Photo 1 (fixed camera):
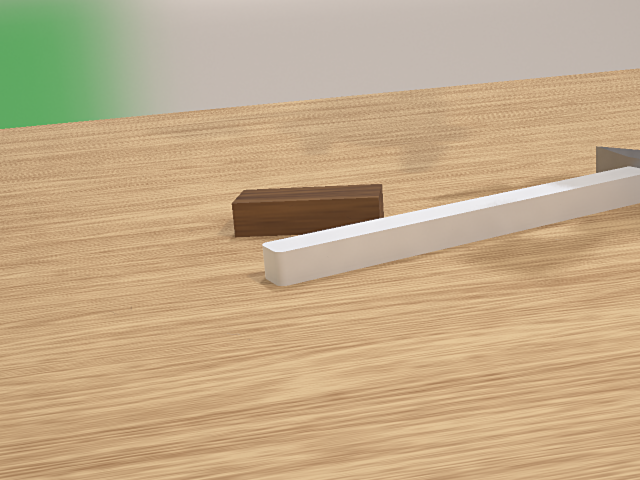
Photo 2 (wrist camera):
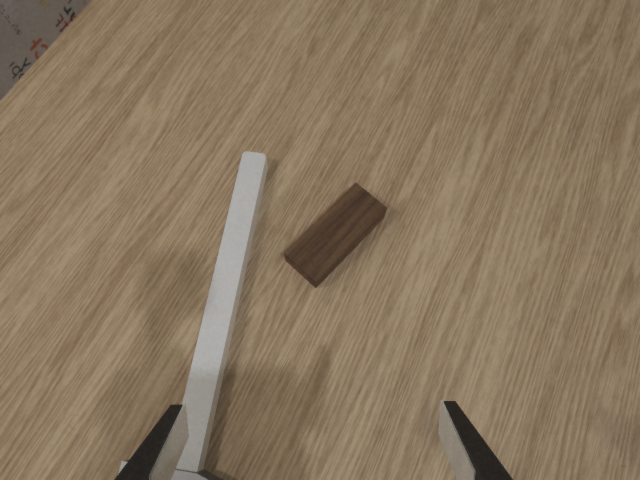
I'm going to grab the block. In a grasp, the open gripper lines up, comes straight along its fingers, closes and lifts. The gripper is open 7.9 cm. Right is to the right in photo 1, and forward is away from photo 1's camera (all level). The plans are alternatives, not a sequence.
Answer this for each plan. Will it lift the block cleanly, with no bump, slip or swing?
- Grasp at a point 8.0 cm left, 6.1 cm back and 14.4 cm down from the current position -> No.
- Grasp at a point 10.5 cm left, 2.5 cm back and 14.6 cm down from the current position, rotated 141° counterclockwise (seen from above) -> No.
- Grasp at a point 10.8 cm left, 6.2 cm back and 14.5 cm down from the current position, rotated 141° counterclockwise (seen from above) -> Yes.
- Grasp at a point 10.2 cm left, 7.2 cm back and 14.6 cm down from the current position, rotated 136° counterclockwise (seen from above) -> Yes.
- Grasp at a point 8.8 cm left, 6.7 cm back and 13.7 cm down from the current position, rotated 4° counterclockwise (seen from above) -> No.
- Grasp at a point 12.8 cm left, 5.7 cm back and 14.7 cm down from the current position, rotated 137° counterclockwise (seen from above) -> Yes.
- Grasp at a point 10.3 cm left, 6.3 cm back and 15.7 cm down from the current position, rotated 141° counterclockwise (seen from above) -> No.
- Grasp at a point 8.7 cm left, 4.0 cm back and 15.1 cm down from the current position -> No.
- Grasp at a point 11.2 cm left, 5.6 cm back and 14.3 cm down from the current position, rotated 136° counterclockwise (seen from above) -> Yes.
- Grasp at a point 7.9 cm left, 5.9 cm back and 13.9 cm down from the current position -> No.
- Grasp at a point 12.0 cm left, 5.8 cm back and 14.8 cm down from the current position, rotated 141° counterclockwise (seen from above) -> Yes.
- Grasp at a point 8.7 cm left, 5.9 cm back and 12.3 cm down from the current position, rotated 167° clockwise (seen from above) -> No.
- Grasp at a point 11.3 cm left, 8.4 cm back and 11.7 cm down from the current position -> No.
